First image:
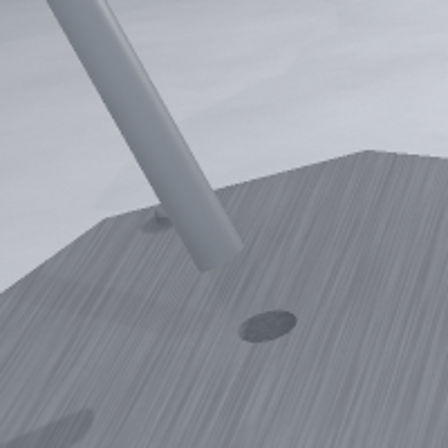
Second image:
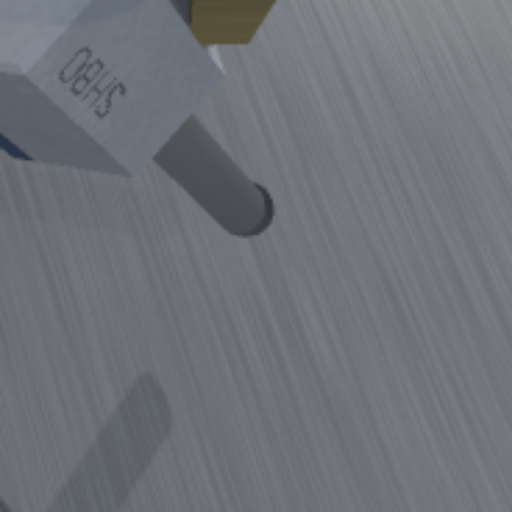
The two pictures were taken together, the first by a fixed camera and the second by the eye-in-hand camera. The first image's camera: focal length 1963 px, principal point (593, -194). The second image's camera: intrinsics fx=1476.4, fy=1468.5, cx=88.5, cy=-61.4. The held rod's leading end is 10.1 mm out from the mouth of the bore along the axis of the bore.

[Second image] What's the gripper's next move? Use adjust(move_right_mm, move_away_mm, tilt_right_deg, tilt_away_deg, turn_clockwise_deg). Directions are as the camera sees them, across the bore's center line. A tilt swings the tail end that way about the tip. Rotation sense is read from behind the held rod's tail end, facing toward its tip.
adjust(0.5, 3.7, 19, 8, 0)
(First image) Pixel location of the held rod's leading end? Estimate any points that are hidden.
(221, 257)
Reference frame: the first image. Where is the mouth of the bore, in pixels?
(267, 326)
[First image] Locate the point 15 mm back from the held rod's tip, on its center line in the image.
(153, 137)
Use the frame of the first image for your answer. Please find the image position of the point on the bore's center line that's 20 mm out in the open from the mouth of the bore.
(233, 160)
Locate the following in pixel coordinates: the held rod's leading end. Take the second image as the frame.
(239, 208)
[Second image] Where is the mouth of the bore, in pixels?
(244, 208)
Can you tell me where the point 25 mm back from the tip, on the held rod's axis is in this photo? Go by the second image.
(164, 128)
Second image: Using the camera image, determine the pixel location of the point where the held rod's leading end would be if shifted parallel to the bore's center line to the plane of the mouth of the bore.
(230, 238)
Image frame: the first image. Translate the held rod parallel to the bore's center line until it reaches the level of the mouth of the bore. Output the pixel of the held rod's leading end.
(238, 341)
